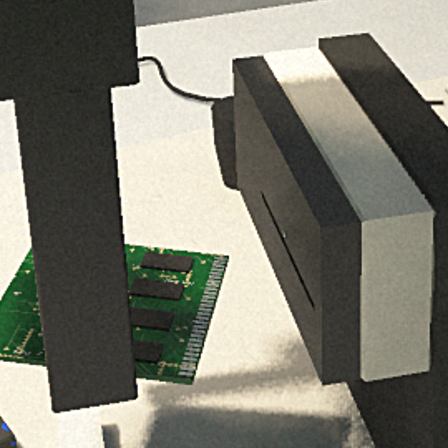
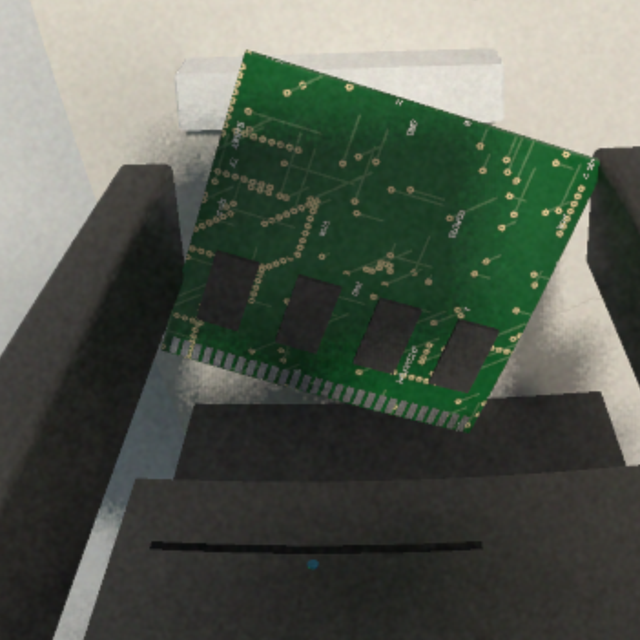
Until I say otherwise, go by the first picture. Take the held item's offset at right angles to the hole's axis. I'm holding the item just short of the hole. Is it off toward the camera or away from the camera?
It's off away from the camera.
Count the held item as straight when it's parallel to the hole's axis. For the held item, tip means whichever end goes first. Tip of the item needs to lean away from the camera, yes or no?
Yes
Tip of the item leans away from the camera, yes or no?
No
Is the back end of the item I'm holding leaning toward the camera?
No.
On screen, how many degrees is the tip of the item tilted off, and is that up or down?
14.9°, down
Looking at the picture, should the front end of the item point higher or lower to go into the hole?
higher
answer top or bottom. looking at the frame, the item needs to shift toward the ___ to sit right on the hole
top
